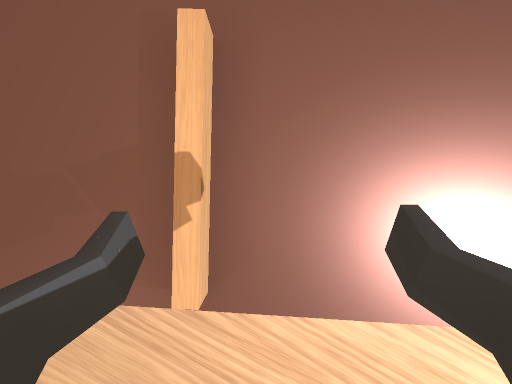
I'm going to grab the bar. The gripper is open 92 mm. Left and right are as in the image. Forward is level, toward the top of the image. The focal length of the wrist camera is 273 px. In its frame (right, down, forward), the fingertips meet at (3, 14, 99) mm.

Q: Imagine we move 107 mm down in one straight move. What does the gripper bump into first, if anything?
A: The bar
